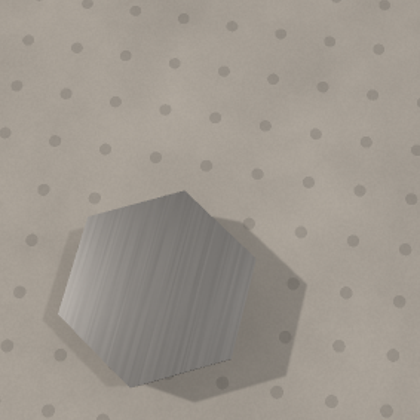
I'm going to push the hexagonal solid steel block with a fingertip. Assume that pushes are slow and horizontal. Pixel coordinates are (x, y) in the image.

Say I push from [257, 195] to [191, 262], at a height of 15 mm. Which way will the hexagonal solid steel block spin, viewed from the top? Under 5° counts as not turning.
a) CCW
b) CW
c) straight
c
